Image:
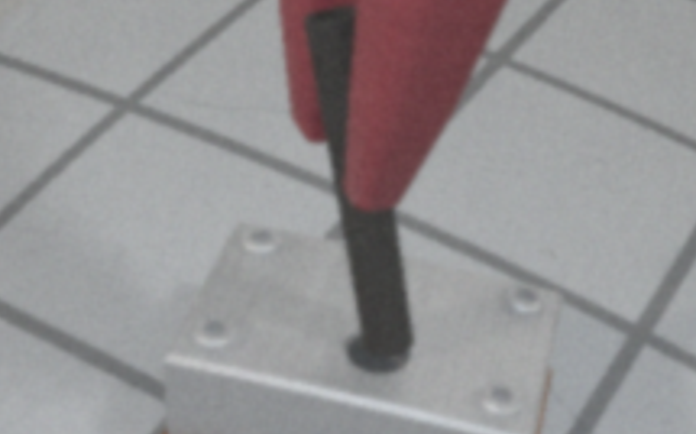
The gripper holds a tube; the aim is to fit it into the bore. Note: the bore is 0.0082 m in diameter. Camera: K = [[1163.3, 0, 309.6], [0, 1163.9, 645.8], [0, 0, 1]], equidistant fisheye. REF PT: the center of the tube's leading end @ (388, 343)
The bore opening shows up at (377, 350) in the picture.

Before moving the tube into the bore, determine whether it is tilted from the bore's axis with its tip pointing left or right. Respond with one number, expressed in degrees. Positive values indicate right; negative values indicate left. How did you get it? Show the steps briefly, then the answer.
Tip at (388, 343)
30 mm back along its center line: (355, 139)
If it were straight, that would be at (412, 160)
The difference has a component of 60.8 px left
At about 8.46 px/mm, that's 60.8 / 8.46 = 7.2 mm
Its rear end leans asin(7.2 / 30) = 14° that way, so its tip points right
Final answer: 14

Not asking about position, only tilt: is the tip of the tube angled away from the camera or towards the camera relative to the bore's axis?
towards

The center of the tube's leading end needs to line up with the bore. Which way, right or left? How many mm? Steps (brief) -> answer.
Tip at (388, 343), bore at (377, 350)
Gap along the axis ≈ 1.2 mm
Pushed straight in, it lands at (387, 349)
Its miss has a component of 9.8 px right
Scale that way ≈ 7.42 px/mm
Offset = 9.8 / 7.42 = 1.3 mm
Final answer: left, 1.3 mm

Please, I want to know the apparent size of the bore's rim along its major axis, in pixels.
60 px

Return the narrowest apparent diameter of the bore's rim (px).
41 px

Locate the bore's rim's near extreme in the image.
(375, 371)

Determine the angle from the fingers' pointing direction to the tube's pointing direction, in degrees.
19 degrees

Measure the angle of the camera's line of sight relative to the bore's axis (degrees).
47 degrees

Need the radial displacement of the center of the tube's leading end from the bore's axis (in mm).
1.4 mm
